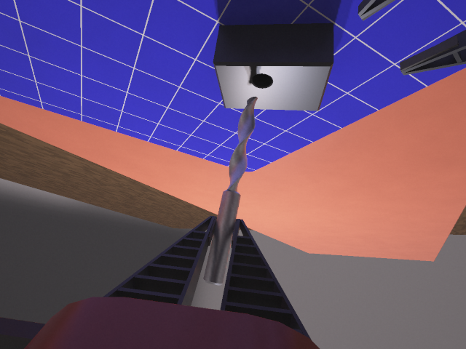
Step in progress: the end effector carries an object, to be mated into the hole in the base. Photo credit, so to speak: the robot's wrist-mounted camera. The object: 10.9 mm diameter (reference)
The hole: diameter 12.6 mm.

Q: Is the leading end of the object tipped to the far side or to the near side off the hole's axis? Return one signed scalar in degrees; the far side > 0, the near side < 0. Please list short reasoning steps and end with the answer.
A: If it were straight, the object would be seen about 54° from end-on
It's seen about 58° from end-on
Its back end leans 58 - 54 = 4° to the far side, so its leading end points to the near side
So: -4
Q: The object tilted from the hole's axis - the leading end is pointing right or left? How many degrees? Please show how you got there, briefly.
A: Leading end at [252, 100]
50 mm back along its center line: [236, 171]
If it were straight, that would be at [244, 170]
The difference has a component of 7.5 px left
At about 1.67 px/mm, that's 7.5 / 1.67 = 4.5 mm
Its back end leans asin(4.5 / 50) = 5° that way, so its leading end points right
So: 5° right
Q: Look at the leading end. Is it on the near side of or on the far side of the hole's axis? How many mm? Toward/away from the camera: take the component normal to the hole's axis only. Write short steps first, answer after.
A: Leading end at [252, 100], hole at [262, 81]
Gap along the axis ≈ 8.8 mm
Pushed straight in, it lands at [253, 89]
Its miss has a component of 8.5 px to the far side
Scale that way ≈ 1.02 px/mm
Offset = 8.5 / 1.02 = 8.3 mm
So: 8.3 mm to the far side
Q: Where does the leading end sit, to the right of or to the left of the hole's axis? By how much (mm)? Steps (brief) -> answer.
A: Leading end at [252, 100], hole at [262, 81]
Gap along the axis ≈ 8.8 mm
Pushed straight in, it lands at [253, 89]
Its miss has a component of 7.9 px left
Scale that way ≈ 1.54 px/mm
Offset = 7.9 / 1.54 = 5.1 mm
So: 5.1 mm left
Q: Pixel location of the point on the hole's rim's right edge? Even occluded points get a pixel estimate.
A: [272, 82]
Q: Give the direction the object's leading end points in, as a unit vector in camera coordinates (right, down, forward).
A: [0.21, -0.94, 0.27]
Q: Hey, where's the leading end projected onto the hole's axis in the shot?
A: [260, 92]
